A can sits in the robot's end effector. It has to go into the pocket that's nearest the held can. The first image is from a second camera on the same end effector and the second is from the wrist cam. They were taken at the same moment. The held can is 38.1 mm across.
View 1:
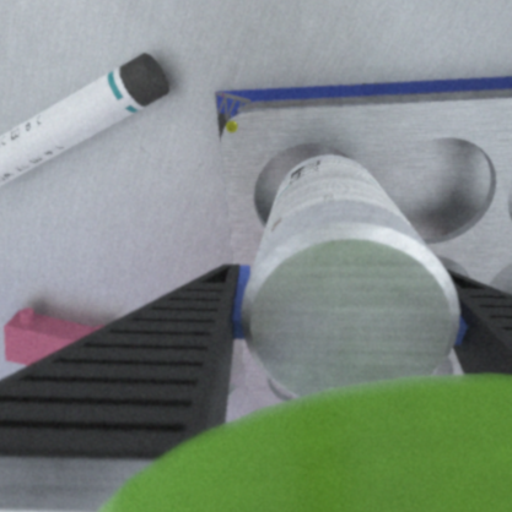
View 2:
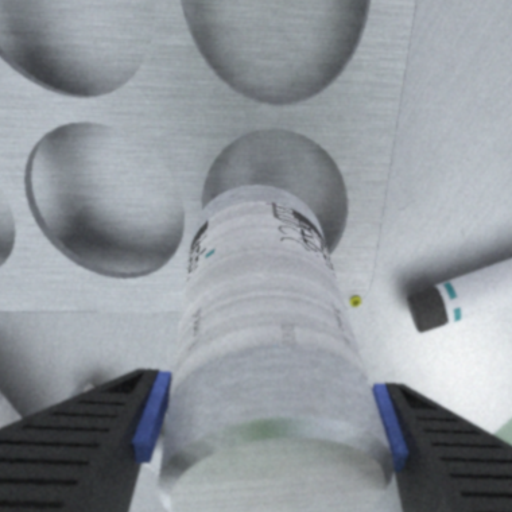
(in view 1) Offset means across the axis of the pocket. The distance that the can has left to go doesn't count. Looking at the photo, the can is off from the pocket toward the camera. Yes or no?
Yes
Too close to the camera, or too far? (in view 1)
Too close.
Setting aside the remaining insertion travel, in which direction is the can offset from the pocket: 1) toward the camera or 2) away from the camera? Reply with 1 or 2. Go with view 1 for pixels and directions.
1
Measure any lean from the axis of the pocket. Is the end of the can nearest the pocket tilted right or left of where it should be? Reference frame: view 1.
right
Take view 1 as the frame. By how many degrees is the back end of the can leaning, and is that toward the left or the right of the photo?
2°, toward the left.
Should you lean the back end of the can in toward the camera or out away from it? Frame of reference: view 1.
away
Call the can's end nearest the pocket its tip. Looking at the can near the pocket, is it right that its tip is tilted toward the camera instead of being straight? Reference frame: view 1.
No
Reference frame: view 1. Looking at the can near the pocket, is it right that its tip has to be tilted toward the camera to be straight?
Yes
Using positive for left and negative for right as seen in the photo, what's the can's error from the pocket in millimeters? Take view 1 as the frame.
-6.2 mm
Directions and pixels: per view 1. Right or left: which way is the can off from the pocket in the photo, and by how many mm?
Right, 6.2 mm
